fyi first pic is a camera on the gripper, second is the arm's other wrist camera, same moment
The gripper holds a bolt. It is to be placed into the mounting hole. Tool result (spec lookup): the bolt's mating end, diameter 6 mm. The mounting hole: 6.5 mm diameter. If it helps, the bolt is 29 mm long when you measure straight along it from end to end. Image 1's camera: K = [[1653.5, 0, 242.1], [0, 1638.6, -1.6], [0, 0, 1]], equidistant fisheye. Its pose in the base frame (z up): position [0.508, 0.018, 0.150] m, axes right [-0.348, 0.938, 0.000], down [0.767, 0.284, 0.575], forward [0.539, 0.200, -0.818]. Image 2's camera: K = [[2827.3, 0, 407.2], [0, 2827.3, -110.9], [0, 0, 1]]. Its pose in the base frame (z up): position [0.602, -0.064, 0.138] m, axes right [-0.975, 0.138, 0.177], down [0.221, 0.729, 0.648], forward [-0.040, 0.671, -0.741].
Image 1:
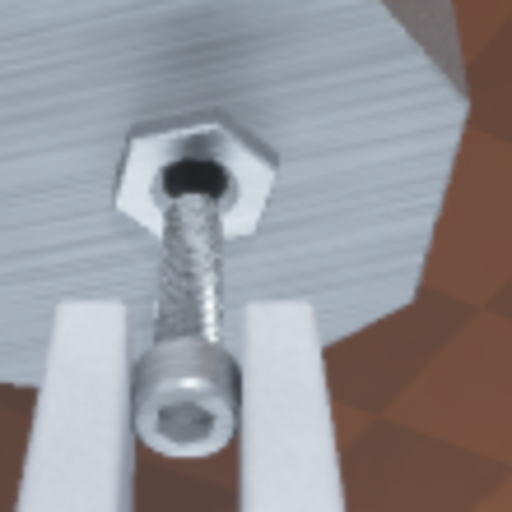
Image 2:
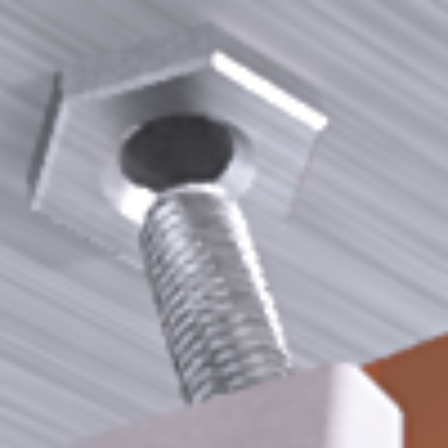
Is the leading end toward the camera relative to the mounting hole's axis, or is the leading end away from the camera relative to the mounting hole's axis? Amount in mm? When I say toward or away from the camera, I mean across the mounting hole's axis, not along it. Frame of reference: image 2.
0.0 mm

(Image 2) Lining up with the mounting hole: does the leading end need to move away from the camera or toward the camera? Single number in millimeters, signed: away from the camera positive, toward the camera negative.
0.0

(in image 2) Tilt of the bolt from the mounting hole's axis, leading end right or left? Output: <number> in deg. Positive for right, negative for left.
-6

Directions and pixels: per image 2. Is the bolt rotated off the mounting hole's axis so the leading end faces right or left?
left

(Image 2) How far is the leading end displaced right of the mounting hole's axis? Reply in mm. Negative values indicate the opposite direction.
0.0
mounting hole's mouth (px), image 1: (194, 190)
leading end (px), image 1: (193, 217)
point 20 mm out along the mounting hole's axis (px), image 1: (189, 338)
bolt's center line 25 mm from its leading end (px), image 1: (186, 392)
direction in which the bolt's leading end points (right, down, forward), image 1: [0.00, -0.48, 0.87]
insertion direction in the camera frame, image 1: [0.00, -0.58, 0.82]
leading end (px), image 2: (187, 221)
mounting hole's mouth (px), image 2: (179, 169)
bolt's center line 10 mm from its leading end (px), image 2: (227, 352)
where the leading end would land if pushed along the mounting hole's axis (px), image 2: (179, 169)
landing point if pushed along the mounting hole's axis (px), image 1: (194, 190)
